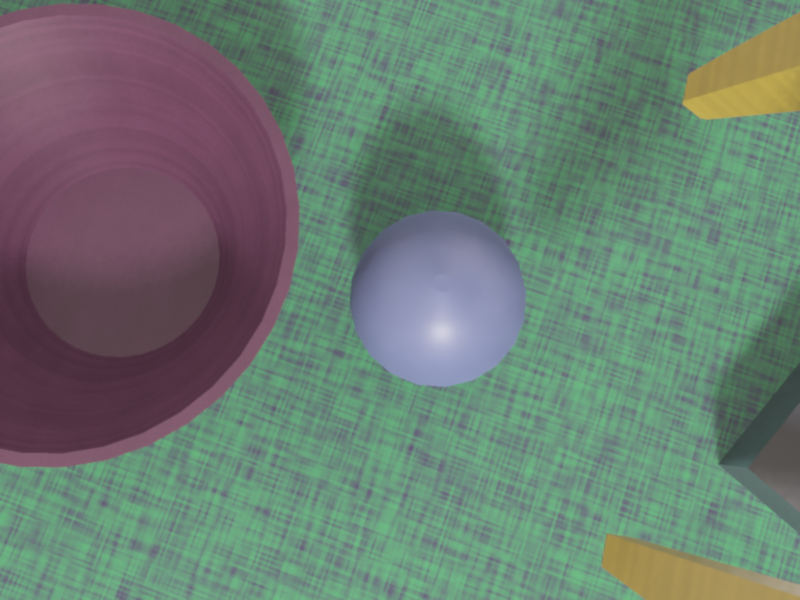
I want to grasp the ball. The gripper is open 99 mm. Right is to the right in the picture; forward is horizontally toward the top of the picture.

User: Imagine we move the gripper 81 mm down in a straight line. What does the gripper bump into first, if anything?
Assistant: The table
